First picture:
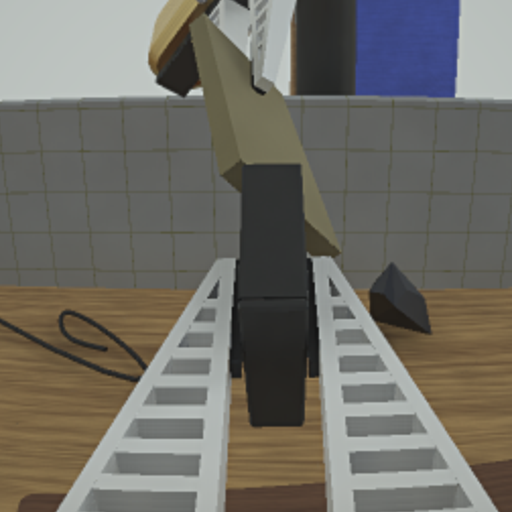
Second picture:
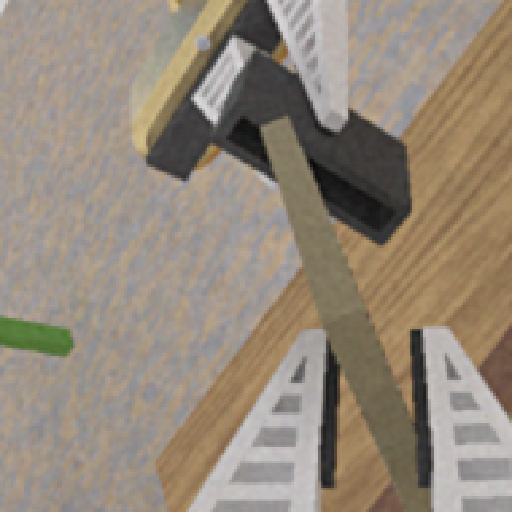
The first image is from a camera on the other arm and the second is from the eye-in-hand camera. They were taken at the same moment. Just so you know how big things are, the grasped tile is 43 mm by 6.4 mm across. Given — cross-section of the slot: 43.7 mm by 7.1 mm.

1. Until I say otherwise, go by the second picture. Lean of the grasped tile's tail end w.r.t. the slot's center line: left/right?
Right

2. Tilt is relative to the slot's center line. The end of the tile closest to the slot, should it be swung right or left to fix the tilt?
It should be swung right.

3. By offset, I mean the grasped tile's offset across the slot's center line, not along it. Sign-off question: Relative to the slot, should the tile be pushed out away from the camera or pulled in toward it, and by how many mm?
In toward the camera, 3.1 mm

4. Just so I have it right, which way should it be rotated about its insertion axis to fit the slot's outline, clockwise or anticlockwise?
Anticlockwise

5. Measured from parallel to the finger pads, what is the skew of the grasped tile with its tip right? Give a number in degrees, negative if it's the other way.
-12

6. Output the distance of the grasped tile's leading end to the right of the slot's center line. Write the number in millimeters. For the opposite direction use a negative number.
-0.2

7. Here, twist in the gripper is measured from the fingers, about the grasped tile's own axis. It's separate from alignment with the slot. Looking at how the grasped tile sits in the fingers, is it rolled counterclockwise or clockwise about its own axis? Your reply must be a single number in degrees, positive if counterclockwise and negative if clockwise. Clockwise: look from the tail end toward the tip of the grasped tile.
18

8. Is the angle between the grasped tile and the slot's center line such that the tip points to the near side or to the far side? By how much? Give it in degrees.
Far side, 6°

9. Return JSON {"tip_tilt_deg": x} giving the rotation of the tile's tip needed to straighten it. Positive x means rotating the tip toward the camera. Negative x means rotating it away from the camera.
{"tip_tilt_deg": 6}

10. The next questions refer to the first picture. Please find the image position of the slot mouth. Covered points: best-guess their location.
[273, 238]

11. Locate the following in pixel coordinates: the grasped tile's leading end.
[285, 216]

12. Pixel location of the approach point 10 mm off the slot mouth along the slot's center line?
[273, 208]

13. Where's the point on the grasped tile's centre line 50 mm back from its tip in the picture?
[253, 112]

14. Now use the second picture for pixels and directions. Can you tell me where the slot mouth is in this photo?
[312, 175]

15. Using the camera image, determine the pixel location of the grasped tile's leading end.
[308, 203]

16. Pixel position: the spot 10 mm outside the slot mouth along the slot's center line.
[310, 195]

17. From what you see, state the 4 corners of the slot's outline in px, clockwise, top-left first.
[241, 115], [397, 212], [379, 233], [225, 138]

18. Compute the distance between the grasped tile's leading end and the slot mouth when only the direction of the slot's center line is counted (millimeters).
8.2 mm

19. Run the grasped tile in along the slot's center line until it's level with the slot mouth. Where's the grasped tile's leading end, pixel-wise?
[310, 187]

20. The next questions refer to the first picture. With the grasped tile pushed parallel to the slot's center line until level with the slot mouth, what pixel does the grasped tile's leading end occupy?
[285, 241]
